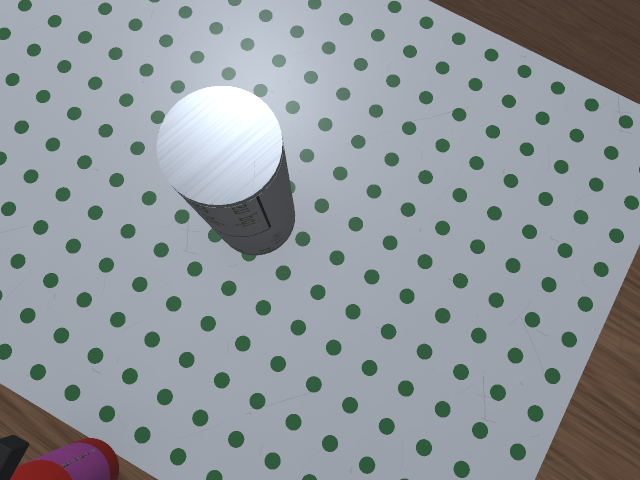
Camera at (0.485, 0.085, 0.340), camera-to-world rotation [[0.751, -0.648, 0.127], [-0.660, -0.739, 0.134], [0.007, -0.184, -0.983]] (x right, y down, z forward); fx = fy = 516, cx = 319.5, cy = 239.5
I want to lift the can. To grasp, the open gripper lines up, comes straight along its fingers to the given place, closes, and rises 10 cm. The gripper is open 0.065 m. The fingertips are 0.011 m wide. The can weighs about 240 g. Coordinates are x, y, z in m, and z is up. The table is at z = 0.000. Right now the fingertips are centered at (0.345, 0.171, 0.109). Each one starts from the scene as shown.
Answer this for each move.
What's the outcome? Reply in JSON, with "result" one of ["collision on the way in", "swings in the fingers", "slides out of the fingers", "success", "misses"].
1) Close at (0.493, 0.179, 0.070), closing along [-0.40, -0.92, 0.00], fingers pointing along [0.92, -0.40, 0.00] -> {"result": "slides out of the fingers"}
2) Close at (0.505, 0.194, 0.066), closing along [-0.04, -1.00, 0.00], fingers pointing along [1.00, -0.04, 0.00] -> {"result": "collision on the way in"}
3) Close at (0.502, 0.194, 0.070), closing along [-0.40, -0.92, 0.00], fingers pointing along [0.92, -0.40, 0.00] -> {"result": "collision on the way in"}
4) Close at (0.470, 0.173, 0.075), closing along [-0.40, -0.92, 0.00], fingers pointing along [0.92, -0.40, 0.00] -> {"result": "misses"}
